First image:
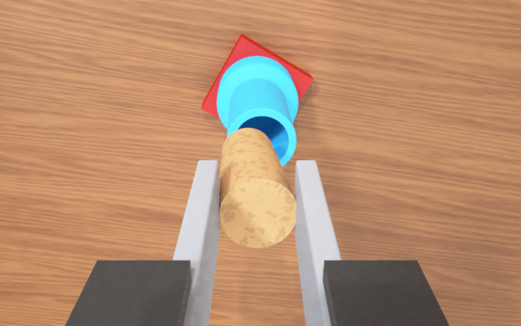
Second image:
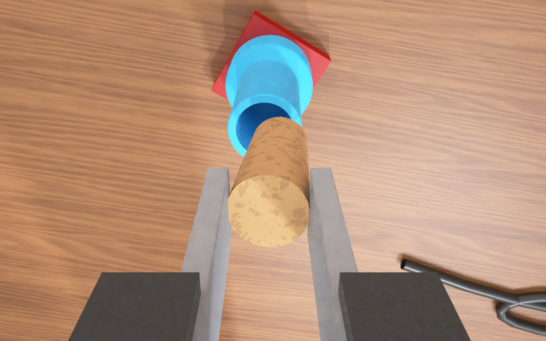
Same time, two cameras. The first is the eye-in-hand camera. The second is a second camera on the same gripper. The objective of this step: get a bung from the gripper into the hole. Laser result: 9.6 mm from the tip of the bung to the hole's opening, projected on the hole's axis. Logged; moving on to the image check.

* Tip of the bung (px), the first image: [247, 152]
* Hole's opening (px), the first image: [261, 142]
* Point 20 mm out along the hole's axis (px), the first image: [264, 164]
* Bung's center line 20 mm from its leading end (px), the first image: [251, 177]
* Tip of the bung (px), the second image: [279, 142]
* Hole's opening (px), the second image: [264, 130]
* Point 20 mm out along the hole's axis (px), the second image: [262, 155]
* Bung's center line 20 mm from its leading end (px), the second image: [275, 170]
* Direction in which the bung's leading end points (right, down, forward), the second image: [0.09, -0.45, 0.89]
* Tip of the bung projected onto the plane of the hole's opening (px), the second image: [280, 130]
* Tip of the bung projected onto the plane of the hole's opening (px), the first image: [247, 141]
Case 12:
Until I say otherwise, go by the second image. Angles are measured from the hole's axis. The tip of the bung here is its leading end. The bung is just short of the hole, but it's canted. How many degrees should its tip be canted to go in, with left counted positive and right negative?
+3°
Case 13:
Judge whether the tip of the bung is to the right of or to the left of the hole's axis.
Right
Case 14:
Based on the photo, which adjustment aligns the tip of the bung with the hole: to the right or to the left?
Left
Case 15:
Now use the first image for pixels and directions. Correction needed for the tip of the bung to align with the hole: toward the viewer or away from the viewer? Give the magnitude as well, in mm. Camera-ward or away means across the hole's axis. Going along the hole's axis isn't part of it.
0.5 mm away
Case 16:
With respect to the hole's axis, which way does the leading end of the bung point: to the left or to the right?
Left
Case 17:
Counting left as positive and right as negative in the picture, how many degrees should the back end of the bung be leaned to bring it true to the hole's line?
3°
